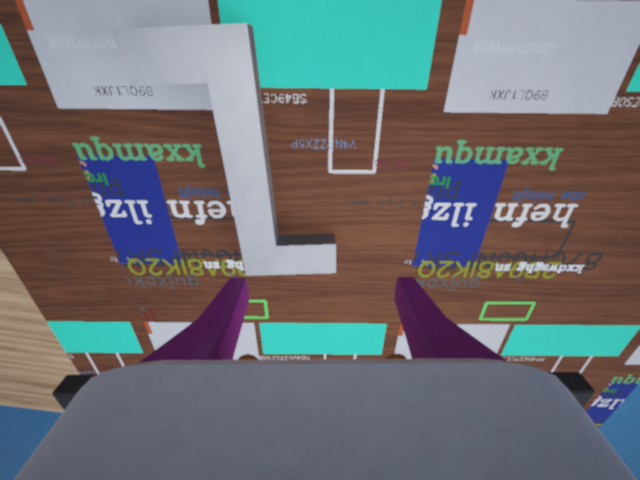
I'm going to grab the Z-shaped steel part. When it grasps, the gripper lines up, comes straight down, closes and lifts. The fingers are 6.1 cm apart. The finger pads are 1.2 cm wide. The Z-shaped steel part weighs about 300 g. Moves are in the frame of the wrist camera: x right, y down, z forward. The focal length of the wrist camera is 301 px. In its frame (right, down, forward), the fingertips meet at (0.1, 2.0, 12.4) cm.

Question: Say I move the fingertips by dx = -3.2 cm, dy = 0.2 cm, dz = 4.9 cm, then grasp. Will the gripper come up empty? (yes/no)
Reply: yes

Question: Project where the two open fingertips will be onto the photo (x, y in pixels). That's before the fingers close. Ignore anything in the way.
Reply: (212, 279) and (318, 278)

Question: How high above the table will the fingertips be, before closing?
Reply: 0.8 cm
